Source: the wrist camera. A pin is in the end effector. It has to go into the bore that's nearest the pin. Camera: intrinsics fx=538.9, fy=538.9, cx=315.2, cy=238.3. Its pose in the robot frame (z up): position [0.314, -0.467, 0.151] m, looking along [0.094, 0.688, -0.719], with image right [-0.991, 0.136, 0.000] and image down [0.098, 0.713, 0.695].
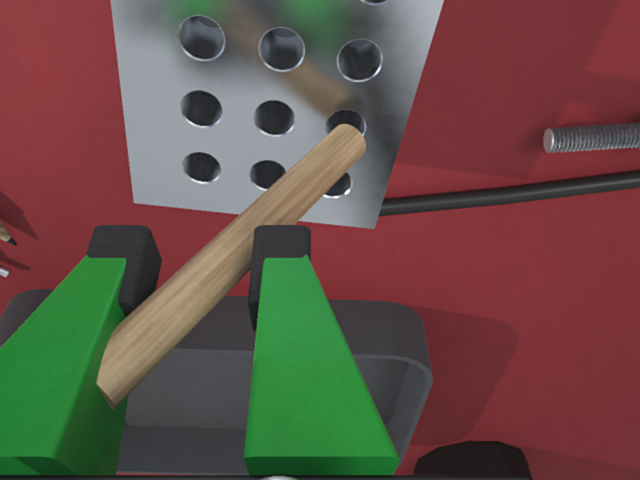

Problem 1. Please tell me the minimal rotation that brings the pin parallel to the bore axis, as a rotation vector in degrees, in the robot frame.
[-3, -33, 0]
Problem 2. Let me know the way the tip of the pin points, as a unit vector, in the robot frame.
[-0.54, 0.05, -0.84]
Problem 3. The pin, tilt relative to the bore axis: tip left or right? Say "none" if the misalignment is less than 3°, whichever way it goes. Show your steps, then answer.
Tip at (349, 141)
50 mm back along its center line: (213, 272)
If it were straight, that would be at (361, 302)
The difference has a component of 148.7 px left
At about 5.46 px/mm, that's 148.7 / 5.46 = 27.2 mm
Its rear end leans asin(27.2 / 50) = 33° that way, so its tip points right
=> right
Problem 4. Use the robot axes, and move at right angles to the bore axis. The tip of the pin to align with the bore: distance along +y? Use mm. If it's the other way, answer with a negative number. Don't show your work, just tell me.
0.0
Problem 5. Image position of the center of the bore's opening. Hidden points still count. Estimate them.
(345, 127)
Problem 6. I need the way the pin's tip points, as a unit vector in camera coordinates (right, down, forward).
[0.55, -0.60, 0.59]
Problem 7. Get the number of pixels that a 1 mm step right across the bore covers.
4.0
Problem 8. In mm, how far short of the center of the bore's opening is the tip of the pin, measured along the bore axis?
6.3 mm
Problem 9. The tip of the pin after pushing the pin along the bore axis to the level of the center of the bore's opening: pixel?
(347, 127)
